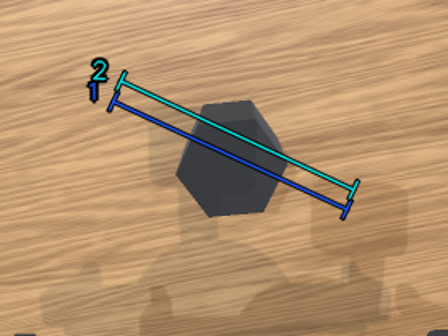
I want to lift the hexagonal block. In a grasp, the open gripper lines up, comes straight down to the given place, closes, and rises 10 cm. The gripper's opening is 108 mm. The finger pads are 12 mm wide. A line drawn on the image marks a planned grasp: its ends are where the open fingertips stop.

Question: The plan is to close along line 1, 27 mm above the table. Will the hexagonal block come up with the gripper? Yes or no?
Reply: Yes
